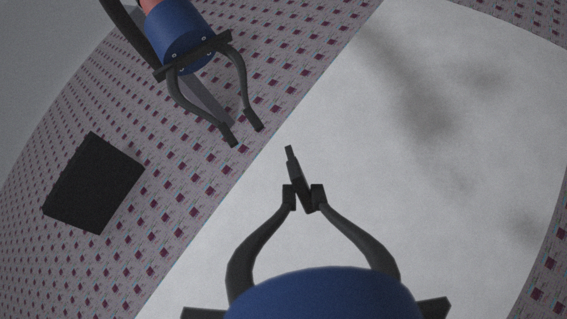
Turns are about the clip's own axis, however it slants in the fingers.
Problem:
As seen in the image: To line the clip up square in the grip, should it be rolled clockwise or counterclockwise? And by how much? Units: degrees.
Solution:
clockwise, 20°
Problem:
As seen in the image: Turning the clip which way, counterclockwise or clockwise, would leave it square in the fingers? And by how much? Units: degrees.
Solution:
clockwise, 20°
